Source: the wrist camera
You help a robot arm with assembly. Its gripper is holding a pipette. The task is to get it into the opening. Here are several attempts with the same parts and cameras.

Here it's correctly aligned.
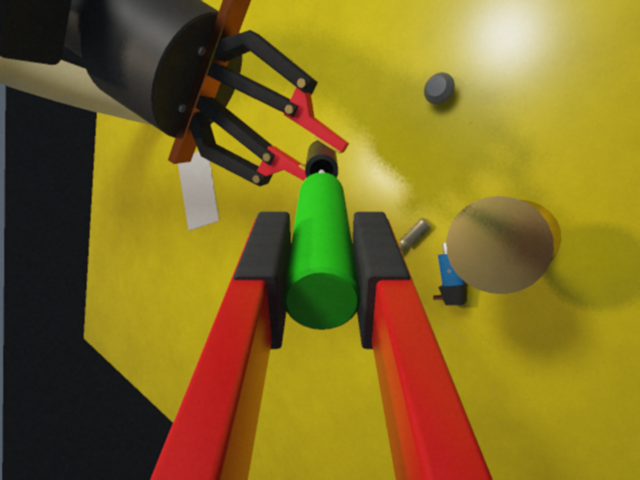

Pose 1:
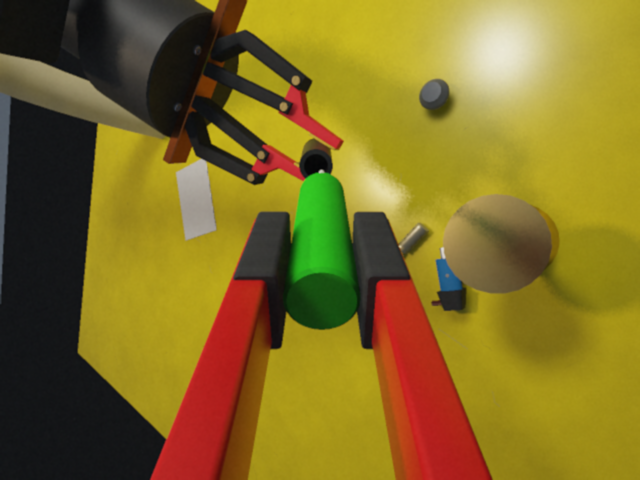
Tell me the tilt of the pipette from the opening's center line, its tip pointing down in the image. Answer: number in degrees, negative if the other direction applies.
-3
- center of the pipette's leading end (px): (321, 172)
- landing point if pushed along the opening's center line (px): (321, 171)

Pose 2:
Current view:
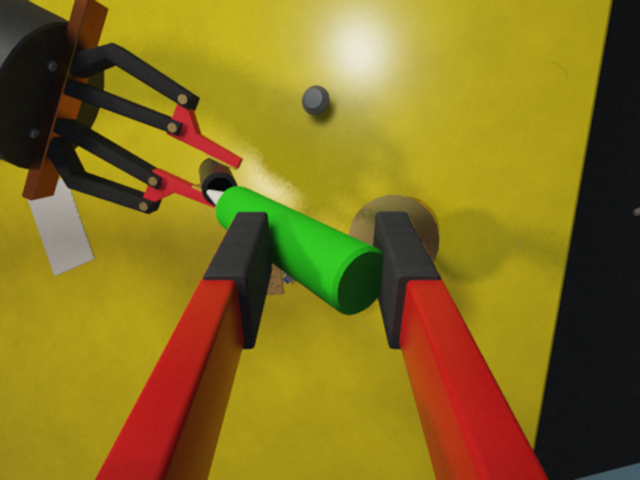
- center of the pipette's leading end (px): (209, 192)
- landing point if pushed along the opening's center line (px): (208, 190)
